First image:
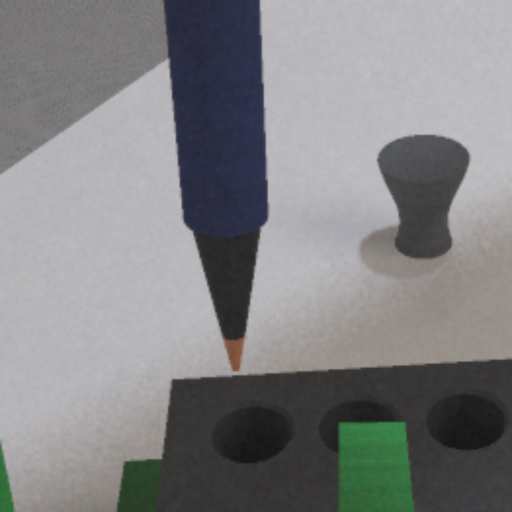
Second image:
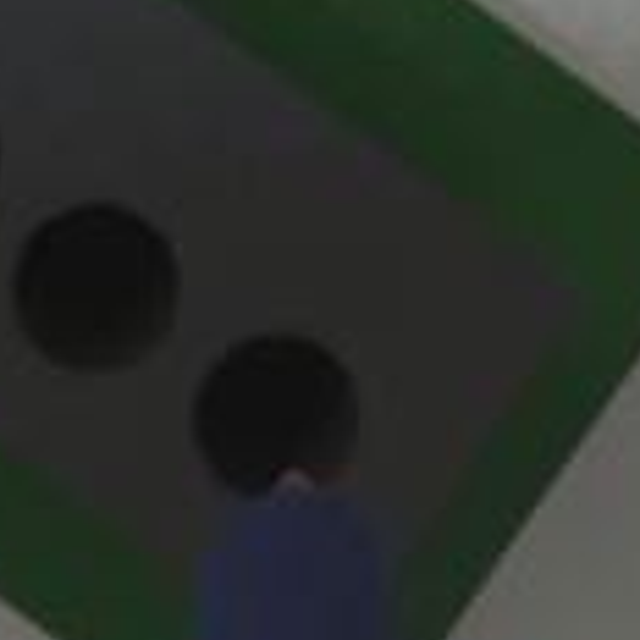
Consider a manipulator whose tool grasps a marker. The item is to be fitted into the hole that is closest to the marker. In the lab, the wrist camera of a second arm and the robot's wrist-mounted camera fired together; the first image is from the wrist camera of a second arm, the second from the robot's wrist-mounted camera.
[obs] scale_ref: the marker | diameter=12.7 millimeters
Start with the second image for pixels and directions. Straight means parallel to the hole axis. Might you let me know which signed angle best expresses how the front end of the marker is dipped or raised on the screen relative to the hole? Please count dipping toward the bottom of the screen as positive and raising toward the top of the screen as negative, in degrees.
-3°
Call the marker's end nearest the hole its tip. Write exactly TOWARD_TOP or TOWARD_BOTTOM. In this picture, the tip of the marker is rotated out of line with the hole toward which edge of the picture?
TOWARD_TOP
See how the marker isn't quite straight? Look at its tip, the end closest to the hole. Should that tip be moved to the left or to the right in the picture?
Left
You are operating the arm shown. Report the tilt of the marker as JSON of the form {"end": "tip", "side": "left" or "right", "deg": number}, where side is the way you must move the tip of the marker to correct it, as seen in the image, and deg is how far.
{"end": "tip", "side": "left", "deg": 6}
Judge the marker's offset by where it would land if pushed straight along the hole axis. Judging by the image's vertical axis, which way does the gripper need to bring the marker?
Up
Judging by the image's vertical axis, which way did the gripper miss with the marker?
Down
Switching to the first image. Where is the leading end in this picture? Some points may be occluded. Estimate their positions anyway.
(235, 369)
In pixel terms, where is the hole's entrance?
(251, 431)
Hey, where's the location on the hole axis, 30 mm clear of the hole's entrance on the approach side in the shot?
(230, 291)
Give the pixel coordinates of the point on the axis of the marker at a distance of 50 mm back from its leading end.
(216, 74)
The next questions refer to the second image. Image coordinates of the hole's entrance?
(279, 420)
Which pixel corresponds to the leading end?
(295, 479)
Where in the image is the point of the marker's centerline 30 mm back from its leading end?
(294, 595)
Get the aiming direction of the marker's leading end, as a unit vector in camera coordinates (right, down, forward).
[0.02, 0.00, 1.00]
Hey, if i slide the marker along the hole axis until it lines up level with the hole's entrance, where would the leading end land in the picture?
(278, 448)
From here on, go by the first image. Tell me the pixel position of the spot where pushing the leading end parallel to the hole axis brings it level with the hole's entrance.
(244, 423)
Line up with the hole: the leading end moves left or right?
Right
